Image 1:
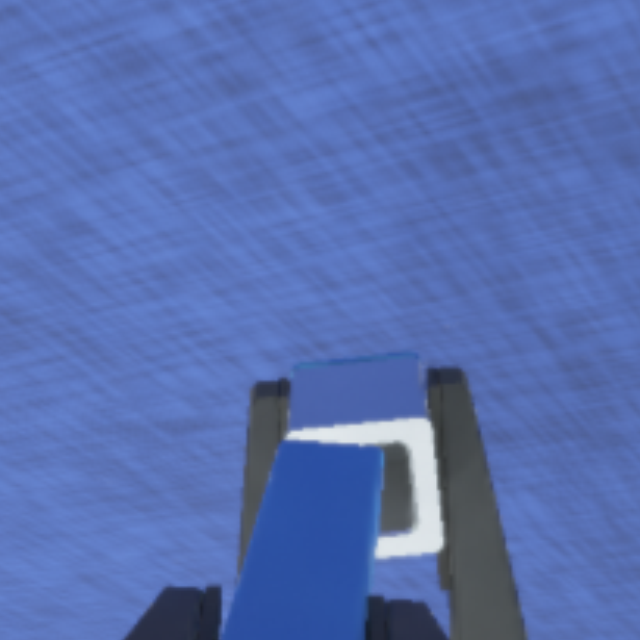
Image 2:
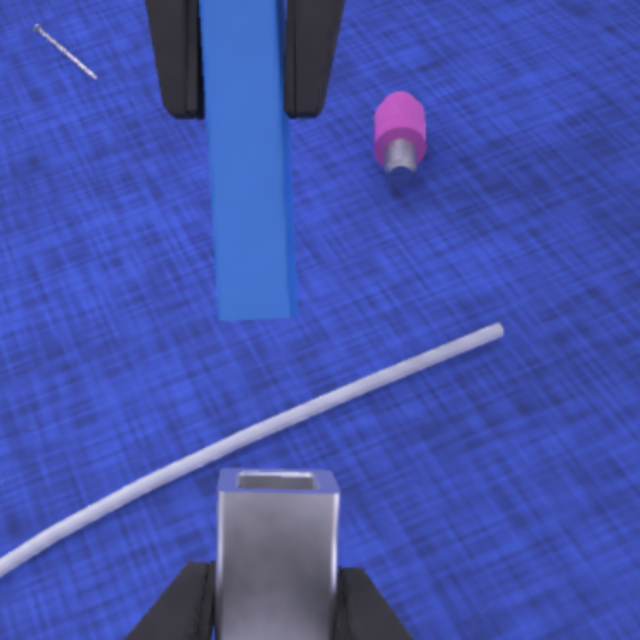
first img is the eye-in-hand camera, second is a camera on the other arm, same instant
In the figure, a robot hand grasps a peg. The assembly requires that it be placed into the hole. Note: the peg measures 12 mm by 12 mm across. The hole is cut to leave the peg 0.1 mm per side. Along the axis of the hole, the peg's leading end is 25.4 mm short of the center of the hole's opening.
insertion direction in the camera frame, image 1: [0.08, -0.31, 0.95]
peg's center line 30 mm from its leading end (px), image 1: (304, 608)
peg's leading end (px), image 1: (328, 490)
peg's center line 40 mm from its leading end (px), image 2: (246, 64)

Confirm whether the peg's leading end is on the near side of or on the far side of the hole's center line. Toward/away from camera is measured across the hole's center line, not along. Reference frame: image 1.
near side
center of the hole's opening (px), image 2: (277, 480)
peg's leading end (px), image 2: (259, 318)
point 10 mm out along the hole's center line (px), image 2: (279, 418)
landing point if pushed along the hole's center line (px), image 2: (255, 467)
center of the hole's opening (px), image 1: (364, 492)

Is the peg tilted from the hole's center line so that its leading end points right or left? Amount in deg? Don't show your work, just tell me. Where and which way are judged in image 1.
right, 4°

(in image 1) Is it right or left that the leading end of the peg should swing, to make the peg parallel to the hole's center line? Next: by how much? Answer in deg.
left, 4°
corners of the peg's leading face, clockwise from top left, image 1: (278, 437), (384, 446), (378, 543), (274, 534)

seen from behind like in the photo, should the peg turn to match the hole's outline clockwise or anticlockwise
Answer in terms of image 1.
anticlockwise
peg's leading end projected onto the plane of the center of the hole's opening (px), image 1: (329, 417)
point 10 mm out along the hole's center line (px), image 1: (366, 522)
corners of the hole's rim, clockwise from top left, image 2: (239, 472), (313, 473), (318, 489), (238, 487)
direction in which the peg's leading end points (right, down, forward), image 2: [0.05, 0.98, 0.18]

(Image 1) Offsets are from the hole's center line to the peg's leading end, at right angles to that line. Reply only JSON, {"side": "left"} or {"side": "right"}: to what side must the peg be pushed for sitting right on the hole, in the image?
{"side": "right"}

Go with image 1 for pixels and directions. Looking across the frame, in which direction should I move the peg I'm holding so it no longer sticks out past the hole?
To the right.
